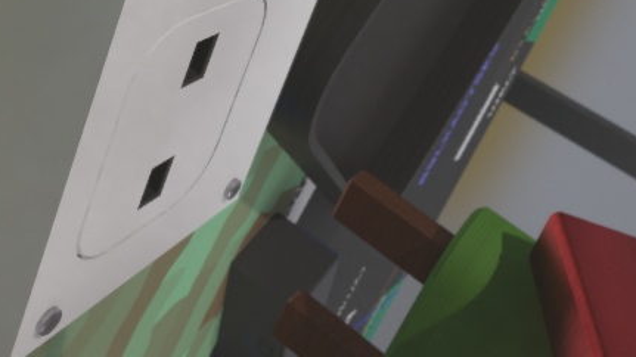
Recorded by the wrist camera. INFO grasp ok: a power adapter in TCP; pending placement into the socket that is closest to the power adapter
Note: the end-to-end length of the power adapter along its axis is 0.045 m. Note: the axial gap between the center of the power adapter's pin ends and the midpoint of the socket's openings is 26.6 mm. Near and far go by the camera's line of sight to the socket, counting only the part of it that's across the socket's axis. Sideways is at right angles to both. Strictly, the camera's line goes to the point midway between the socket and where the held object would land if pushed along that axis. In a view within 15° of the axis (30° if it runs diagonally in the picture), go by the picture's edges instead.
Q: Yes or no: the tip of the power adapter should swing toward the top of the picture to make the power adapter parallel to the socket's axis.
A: No

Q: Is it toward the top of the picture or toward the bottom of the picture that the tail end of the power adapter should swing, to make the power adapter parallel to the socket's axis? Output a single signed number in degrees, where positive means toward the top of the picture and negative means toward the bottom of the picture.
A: 3

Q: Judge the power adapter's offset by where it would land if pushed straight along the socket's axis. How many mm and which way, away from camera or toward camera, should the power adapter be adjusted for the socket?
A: 3.2 mm toward the camera.

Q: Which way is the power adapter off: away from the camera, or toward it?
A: away

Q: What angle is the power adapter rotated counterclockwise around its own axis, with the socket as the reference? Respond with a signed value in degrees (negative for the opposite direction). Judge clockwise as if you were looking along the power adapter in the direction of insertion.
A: -1
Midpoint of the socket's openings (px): x=177, y=123
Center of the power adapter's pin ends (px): x=314, y=252
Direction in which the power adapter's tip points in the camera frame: [-0.81, -0.50, 0.32]
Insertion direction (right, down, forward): [-0.83, -0.46, 0.32]
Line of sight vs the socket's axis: 68°
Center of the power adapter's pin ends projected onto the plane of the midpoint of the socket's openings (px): x=168, y=150
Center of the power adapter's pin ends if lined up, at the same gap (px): x=326, y=225
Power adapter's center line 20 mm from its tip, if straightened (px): x=437, y=338
